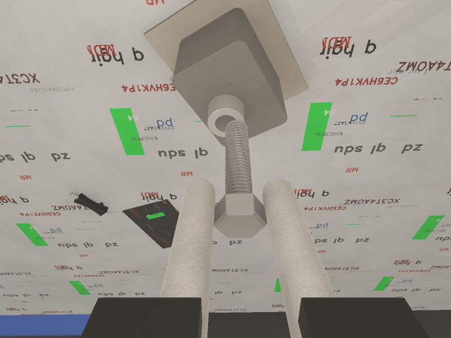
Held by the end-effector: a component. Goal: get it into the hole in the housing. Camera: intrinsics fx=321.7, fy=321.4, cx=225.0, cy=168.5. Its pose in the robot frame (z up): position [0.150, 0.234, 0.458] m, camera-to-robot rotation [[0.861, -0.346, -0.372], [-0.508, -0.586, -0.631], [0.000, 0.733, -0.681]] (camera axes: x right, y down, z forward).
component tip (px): [236, 128]
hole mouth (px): [226, 123]
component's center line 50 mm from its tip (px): [239, 205]
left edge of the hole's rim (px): [215, 124]
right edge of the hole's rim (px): [237, 123]
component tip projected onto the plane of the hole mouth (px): [236, 115]
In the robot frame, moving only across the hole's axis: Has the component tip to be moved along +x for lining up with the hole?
no
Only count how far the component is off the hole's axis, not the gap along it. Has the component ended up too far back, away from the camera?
No
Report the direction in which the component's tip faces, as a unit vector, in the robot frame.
[0.00, 0.00, -1.00]
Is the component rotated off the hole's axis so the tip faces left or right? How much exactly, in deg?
0.0°
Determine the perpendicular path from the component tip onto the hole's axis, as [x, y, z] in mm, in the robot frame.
[-7.5, -2.0, 0.0]
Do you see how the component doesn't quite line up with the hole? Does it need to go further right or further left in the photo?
It needs to go further left.
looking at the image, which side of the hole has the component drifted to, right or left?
right
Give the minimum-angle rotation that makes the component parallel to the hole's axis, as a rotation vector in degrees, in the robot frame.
[0, 0, 0]
